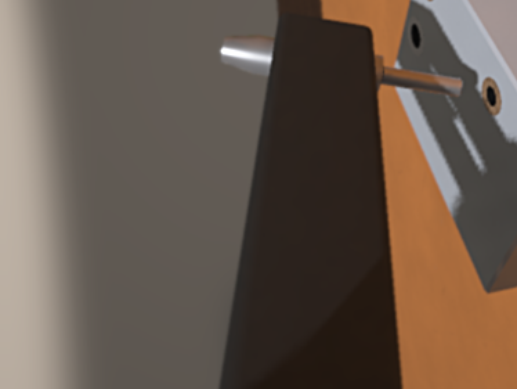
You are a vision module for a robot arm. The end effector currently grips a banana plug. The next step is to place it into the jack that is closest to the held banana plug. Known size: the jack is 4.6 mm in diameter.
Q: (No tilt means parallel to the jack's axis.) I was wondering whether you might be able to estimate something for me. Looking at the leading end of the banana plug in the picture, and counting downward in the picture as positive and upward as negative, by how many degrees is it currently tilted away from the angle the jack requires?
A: +18.0°

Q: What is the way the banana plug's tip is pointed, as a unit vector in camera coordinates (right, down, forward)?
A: [0.99, 0.16, 0.04]

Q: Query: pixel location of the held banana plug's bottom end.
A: [461, 88]

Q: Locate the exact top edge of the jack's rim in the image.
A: [489, 86]

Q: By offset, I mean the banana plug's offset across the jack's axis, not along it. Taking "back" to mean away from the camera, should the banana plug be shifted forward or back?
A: back

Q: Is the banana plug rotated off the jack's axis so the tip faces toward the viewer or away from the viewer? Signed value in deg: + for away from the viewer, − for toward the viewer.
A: -6.7

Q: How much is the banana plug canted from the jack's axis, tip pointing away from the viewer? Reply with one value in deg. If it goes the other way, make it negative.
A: -6.7

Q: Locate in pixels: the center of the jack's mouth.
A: [491, 96]

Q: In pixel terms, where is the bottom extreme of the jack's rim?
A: [493, 106]

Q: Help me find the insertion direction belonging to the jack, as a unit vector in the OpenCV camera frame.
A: [0.97, -0.13, 0.19]

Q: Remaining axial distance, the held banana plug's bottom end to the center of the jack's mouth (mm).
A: 7 mm
